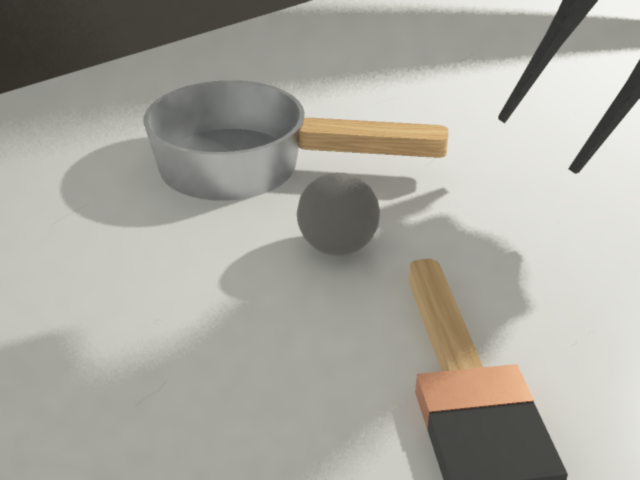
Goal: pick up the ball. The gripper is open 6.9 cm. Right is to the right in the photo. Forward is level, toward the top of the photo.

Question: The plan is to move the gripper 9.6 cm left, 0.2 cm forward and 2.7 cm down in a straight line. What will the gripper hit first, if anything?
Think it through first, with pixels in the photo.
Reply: Path of the gripper's tip: (534, 145) to (386, 178)
Height above the table: 4.2 cm to 1.5 cm
After 3.6 cm, a finger hits the pan at (447, 131).
Answer: The pan
